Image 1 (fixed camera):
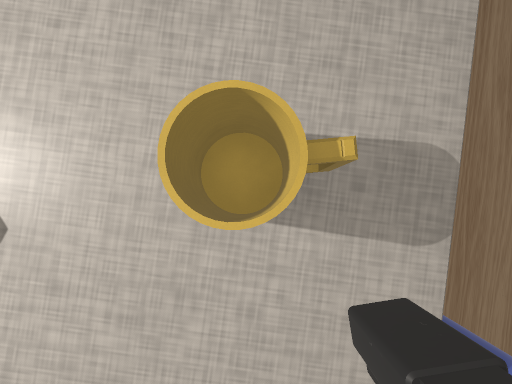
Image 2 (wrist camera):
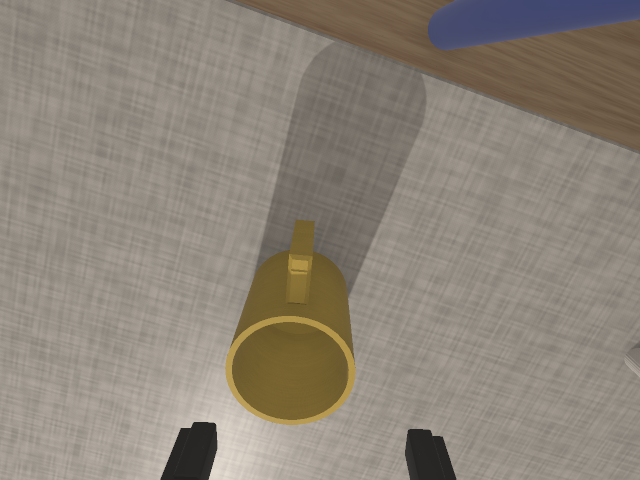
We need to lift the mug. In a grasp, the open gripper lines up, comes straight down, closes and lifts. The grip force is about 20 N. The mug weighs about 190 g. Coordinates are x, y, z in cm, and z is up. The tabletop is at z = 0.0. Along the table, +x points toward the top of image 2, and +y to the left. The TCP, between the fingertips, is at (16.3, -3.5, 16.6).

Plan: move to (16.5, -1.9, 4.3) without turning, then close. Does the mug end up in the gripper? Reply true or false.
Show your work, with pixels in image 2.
Open fingertips: (236, 280) and (346, 284)
Their height above the table: 4.3 cm
Way in: clear.
The fingers overlap it by 4.8 cm from their tips.
Width at the pads: 4.5 cm
Once gripped, the pads press on it head-on.
Weight: about 190 g
Center of mass: (296, 313), 2.3 cm horizontally from the middle of where it's gripped
The pads can hold that.
Answer: true

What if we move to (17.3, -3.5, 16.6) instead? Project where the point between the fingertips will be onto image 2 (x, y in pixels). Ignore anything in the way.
(311, 415)

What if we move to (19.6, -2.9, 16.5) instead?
(293, 357)

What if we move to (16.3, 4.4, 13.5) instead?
(126, 381)
